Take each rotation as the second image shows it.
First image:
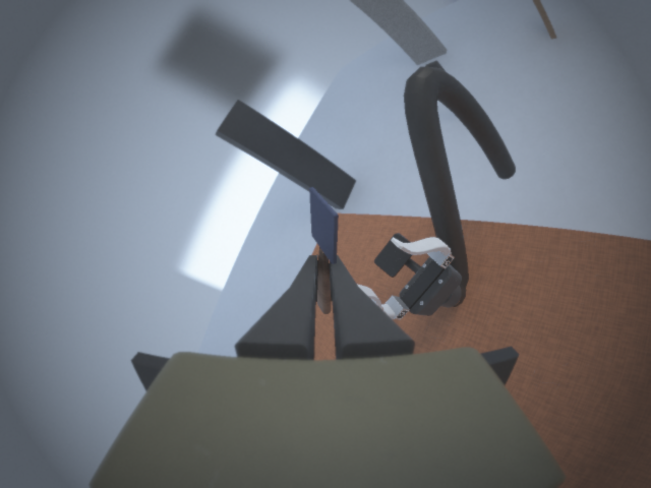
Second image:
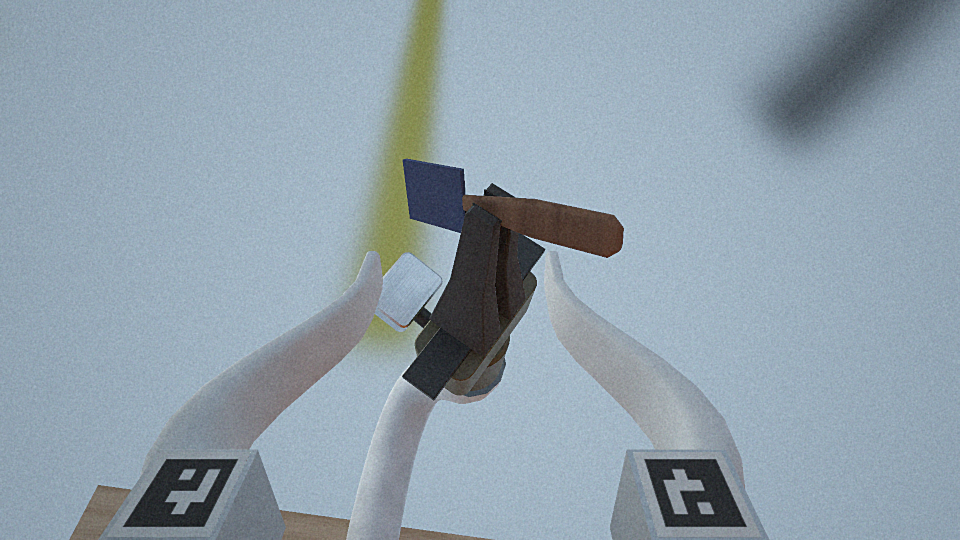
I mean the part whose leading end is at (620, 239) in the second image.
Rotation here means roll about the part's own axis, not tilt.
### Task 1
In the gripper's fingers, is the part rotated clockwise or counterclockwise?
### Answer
clockwise
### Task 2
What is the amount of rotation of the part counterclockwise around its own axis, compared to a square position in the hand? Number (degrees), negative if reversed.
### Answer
-27
